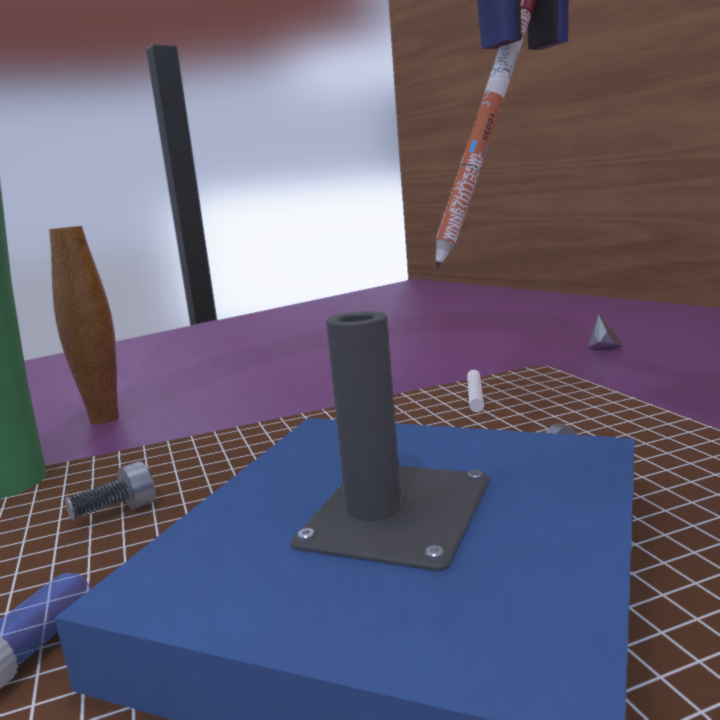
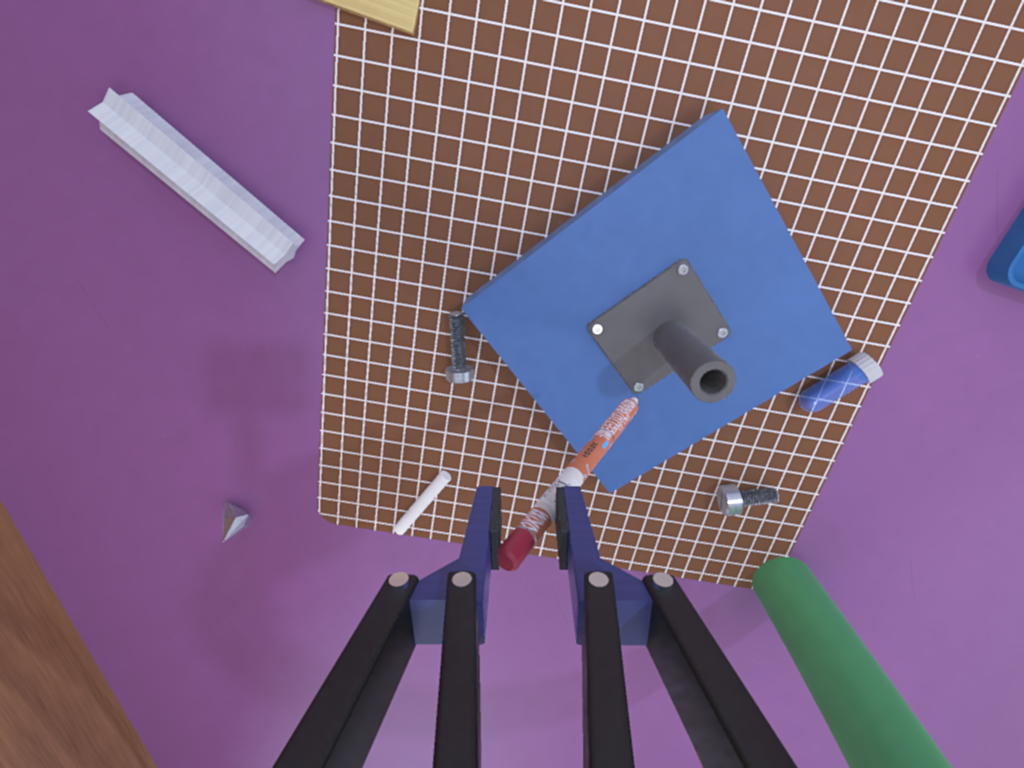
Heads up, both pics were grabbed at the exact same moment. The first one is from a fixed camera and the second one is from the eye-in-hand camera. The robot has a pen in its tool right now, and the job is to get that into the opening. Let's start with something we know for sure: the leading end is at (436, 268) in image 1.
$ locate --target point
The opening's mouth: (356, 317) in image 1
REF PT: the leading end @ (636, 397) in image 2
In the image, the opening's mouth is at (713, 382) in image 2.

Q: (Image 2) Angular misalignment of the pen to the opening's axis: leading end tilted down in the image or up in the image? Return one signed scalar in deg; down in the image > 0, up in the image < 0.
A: -3
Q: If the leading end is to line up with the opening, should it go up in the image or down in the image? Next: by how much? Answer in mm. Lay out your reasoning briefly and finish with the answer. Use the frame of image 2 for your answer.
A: Leading end at (636, 397), opening at (713, 382)
Gap along the axis ≈ 11.7 mm
Pushed straight in, it lands at (631, 387)
Its miss has a component of 6.2 px down in the image
Scale that way ≈ 1.92 px/mm
Offset = 6.2 / 1.92 = 3.2 mm
=> 3.2 mm up
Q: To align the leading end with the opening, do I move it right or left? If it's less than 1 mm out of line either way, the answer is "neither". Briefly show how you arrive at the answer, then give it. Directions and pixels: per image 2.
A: Leading end at (636, 397), opening at (713, 382)
Gap along the axis ≈ 11.7 mm
Pushed straight in, it lands at (631, 387)
Its miss has a component of 80.9 px left
Scale that way ≈ 2.07 px/mm
Offset = 80.9 / 2.07 = 39.1 mm
=> right
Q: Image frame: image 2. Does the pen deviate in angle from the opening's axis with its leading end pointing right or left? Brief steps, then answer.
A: Leading end at (636, 397)
50 mm back along its center line: (595, 448)
If it were straight, that would be at (664, 450)
The difference has a component of 64.9 px left
At about 2.64 px/mm, that's 64.9 / 2.64 = 24.6 mm
Its tail end leans asin(24.6 / 50) = 29° that way, so its leading end points right
=> right
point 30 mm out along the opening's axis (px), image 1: (348, 232)
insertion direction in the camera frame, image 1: [0.09, 0.96, 0.27]
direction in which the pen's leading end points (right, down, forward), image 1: [-0.32, 0.95, -0.05]
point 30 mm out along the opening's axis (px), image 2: (738, 408)
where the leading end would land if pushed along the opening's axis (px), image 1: (438, 298)
